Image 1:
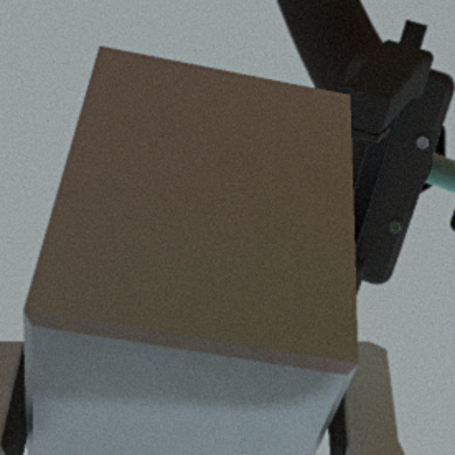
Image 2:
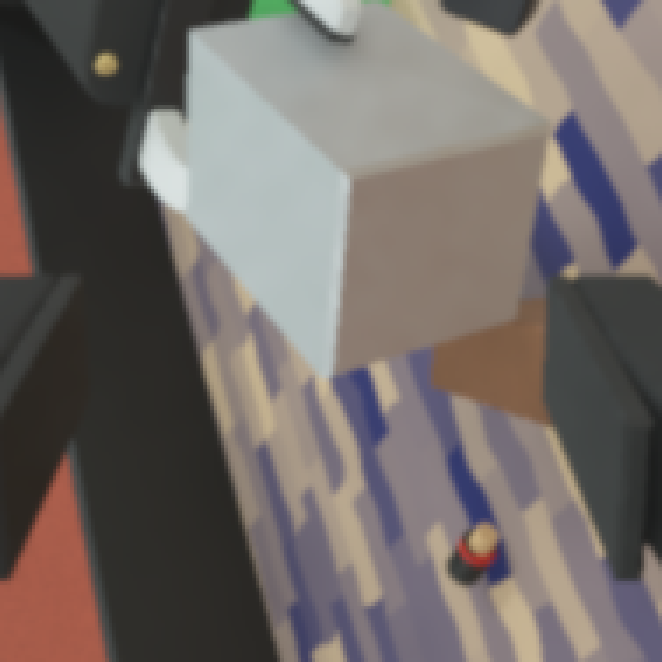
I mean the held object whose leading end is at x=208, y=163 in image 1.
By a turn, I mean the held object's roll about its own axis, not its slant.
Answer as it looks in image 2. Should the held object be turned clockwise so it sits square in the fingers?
yes
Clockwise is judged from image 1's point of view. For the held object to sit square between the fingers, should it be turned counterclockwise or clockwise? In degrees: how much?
counterclockwise, 11°
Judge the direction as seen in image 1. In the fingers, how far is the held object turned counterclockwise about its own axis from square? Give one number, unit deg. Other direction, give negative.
-11
